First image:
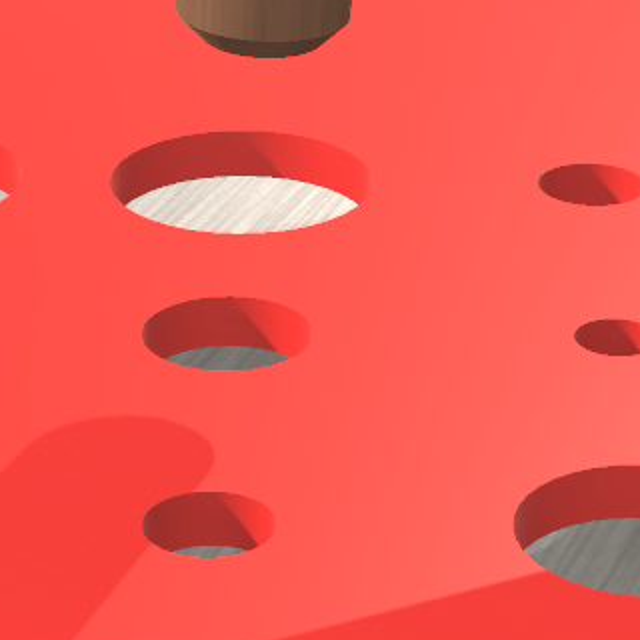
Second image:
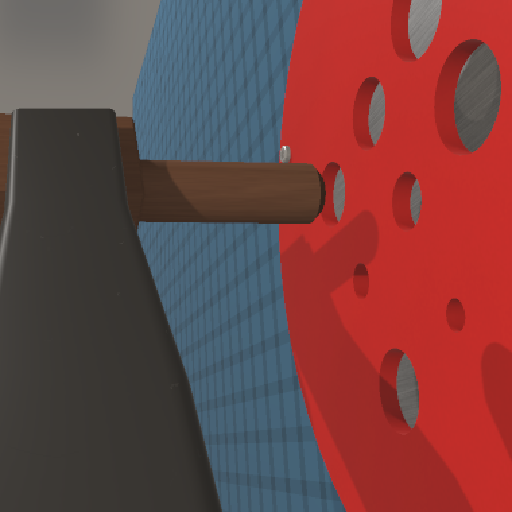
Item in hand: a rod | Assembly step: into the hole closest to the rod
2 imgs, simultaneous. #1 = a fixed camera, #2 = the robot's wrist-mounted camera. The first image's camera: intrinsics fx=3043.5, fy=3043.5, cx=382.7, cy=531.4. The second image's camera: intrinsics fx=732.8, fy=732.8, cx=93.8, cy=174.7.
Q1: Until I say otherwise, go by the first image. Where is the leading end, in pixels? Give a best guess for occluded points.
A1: x=262, y=37
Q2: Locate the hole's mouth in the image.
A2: x=227, y=332
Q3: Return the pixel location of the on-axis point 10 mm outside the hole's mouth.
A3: x=225, y=203
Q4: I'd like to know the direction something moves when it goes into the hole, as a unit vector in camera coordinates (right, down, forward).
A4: [-0.01, 0.87, 0.49]
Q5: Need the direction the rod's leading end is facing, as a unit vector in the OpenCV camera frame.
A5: [-0.05, 0.88, 0.48]
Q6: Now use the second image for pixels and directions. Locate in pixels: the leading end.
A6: x=316, y=193
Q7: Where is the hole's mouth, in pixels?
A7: x=406, y=201
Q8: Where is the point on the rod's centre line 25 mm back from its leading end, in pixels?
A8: x=194, y=191
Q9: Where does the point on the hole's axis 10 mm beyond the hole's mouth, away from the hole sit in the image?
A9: x=359, y=199
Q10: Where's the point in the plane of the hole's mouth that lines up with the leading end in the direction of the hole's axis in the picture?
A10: x=417, y=197
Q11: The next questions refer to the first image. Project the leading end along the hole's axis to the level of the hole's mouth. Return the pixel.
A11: x=264, y=309
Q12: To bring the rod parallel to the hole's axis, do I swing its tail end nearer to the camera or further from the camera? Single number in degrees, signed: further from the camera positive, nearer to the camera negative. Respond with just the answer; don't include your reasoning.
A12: -1
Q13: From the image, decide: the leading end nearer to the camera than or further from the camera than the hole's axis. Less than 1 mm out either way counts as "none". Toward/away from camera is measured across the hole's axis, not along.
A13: further
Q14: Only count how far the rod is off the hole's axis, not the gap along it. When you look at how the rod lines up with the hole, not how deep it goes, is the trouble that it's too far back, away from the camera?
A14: Yes
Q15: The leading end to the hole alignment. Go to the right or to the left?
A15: left
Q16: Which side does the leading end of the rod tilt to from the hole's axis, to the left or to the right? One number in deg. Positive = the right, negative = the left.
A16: -2
